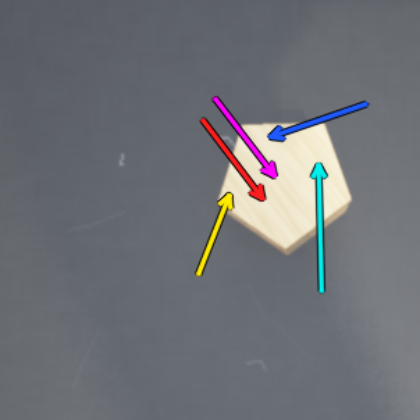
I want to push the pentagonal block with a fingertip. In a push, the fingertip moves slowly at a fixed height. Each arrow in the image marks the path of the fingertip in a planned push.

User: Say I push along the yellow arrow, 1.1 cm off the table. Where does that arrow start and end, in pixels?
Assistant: From [198, 273] to [229, 195]

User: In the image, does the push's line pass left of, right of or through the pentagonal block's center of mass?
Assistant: Left of it

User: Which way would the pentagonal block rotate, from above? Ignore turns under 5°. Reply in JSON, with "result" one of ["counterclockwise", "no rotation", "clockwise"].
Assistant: {"result": "clockwise"}
